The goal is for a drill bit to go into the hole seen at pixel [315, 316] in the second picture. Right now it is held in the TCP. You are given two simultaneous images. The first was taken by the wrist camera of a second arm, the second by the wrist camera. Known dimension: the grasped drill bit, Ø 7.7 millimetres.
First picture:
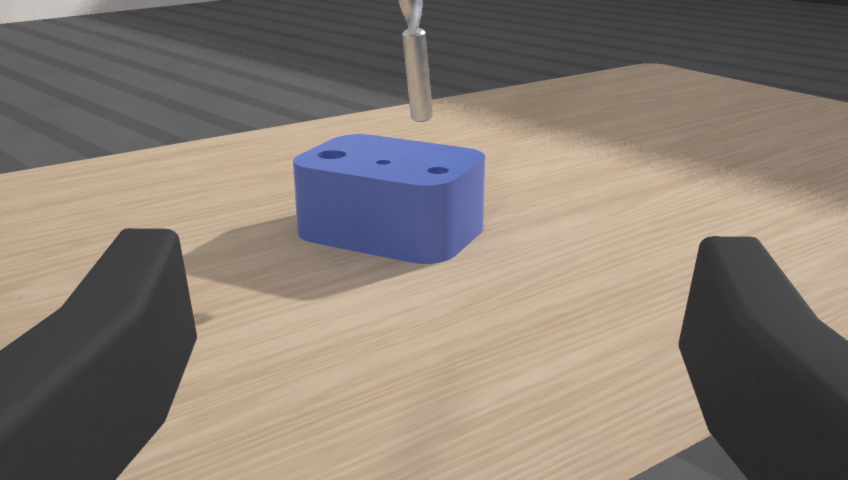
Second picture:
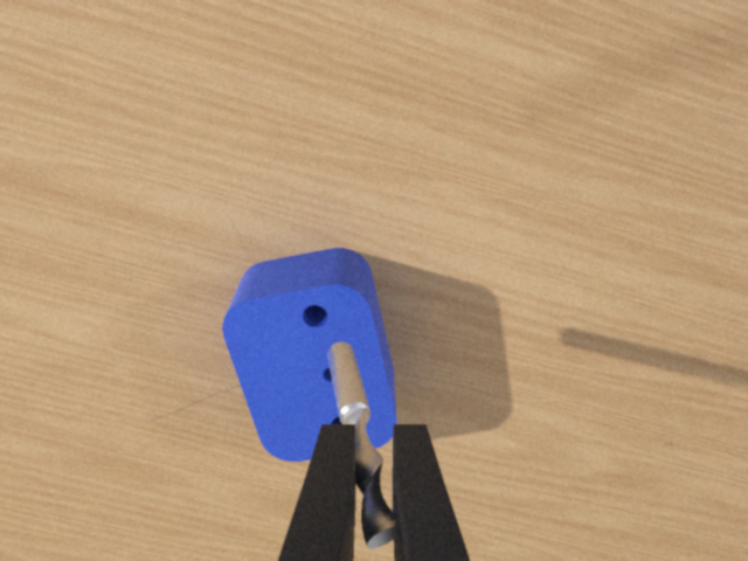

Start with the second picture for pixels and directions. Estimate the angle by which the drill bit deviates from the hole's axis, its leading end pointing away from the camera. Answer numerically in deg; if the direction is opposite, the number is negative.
2
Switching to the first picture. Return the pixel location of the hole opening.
(437, 170)
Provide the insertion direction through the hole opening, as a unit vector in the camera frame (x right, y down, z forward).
[0.00, 0.92, 0.39]
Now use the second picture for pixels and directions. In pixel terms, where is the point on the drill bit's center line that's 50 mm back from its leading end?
(368, 469)
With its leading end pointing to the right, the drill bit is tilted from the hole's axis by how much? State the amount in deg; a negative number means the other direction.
-9
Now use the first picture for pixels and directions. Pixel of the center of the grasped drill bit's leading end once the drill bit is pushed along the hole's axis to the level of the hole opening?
(422, 176)
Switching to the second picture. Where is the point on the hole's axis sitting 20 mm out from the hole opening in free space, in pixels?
(309, 349)
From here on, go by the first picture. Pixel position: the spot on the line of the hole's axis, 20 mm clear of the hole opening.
(437, 116)
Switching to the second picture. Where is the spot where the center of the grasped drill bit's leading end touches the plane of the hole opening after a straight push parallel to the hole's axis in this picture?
(343, 316)
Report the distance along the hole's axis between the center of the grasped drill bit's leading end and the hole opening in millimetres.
21 mm
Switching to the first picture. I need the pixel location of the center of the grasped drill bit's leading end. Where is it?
(422, 118)
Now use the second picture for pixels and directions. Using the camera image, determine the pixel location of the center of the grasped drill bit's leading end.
(340, 352)
